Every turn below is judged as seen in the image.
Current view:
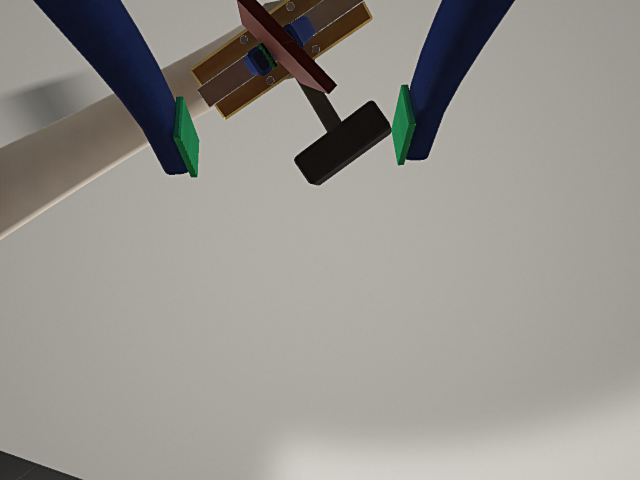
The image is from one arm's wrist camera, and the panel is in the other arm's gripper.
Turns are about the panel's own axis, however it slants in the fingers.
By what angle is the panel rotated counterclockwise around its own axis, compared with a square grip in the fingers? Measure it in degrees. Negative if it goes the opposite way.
13.2

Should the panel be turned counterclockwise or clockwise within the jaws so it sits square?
Clockwise
